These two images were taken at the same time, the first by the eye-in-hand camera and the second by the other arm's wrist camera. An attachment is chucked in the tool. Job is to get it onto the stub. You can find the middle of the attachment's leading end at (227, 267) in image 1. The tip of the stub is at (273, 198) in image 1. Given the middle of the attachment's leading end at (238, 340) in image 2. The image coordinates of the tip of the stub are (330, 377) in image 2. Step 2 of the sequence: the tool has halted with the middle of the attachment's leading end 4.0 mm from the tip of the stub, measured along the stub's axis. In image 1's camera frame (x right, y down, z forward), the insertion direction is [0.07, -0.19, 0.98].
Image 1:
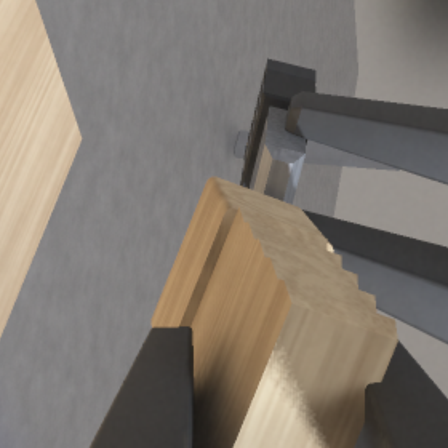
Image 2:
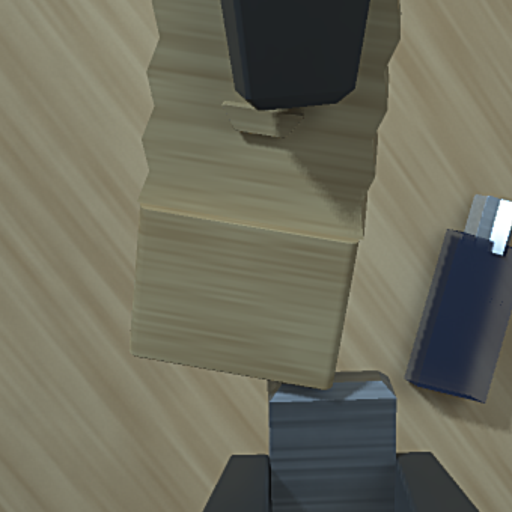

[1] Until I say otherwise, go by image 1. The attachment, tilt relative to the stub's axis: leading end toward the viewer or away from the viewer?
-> Away
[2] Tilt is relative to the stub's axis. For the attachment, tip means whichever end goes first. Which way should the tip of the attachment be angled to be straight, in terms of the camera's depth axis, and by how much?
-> Toward the camera, 7°
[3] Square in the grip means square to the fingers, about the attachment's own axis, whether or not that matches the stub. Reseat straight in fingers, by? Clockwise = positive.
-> -23°
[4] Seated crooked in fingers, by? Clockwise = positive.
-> +23°
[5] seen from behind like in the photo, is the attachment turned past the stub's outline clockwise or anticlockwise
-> clockwise
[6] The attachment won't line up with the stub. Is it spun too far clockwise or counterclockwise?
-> It's spun 9° too far clockwise.
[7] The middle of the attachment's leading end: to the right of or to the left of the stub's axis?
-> Left
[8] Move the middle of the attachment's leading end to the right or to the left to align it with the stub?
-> Right
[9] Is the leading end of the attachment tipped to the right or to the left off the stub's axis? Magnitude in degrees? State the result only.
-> Left, 11 degrees
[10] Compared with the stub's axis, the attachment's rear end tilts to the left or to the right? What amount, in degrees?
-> Right, 11 degrees
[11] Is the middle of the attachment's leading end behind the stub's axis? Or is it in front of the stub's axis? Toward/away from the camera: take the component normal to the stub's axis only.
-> Behind
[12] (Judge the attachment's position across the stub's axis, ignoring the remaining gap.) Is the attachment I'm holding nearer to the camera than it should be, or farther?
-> It's farther than it should be.
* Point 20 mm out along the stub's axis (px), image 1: (269, 241)
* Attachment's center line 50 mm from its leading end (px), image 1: (283, 391)
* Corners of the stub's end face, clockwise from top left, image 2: (280, 373), (377, 370), (381, 380), (281, 384)
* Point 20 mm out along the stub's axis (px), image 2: (329, 237)
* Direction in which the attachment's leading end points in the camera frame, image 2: [-0.12, 0.90, 0.42]
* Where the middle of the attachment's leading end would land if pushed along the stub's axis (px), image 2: (239, 366)
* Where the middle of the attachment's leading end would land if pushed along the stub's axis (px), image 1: (228, 258)
